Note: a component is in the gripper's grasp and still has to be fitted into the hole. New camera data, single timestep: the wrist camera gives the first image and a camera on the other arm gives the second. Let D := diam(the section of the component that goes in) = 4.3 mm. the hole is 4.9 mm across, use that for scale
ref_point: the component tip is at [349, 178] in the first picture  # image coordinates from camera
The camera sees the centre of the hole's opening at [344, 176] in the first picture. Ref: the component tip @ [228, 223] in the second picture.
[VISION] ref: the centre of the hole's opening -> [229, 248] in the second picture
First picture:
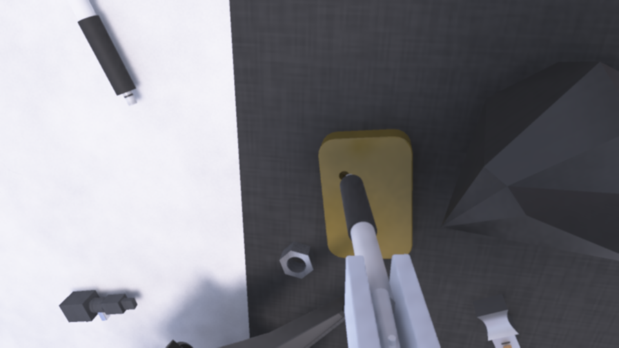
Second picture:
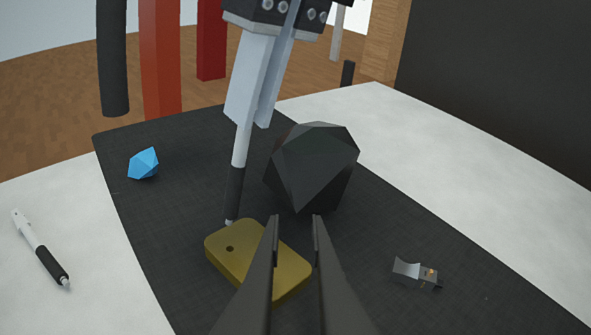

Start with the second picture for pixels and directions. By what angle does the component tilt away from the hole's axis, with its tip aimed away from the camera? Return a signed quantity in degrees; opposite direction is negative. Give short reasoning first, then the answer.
Tip at [228, 223]
50 mm back along its center line: [241, 147]
If it were straight, that would be at [227, 151]
The difference has a component of 5.0 px away from the camera
At about 0.98 px/mm, that's 5.0 / 0.98 = 5.1 mm
Its rear end leans asin(5.1 / 50) = 6° that way, so its tip points towards the camera
Answer: -6
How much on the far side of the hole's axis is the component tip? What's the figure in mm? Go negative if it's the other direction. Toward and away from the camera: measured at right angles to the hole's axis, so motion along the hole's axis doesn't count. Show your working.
The second picture: tip at [228, 223], hole at [229, 248]
The first picture: tip at [349, 178], hole at [344, 176]
Let g be the gap along the axis, d the offset away from the second picture's camera, and s the offset to the right in the second picture
s ≈ -0.2 mm
In the second picture it looks 15.0 mm out along the axis: 0.68 g + 0.73 d = 15.0
In the first picture it looks 0.5 mm out along the axis: 0.44 g - 0.83 d + 0.33 s = 0.5
Solving: g = 14.5 mm, d = 7.0 mm
Answer: 7.0
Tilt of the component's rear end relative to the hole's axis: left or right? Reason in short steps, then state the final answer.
Tip at [228, 223]
50 mm back along its center line: [241, 147]
If it were straight, that would be at [227, 151]
The difference has a component of 13.3 px right
At about 1.91 px/mm, that's 13.3 / 1.91 = 7.0 mm
Its rear end leans asin(7.0 / 50) = 8° that way, so its tip points left
Answer: Right
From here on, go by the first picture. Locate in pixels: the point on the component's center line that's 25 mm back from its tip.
[357, 208]
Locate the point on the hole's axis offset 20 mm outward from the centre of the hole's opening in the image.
[340, 197]
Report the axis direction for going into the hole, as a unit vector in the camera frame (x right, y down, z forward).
[0.17, -0.43, 0.89]
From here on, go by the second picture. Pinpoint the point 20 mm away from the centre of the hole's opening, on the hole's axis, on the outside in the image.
[229, 225]
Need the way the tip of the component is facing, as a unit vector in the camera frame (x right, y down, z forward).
[-0.22, 0.88, 0.42]
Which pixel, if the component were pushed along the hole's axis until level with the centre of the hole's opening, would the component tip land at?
[229, 240]
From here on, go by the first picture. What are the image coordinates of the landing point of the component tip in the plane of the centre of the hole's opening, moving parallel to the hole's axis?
[352, 164]
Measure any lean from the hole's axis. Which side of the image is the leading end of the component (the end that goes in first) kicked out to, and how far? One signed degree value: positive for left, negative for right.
10°
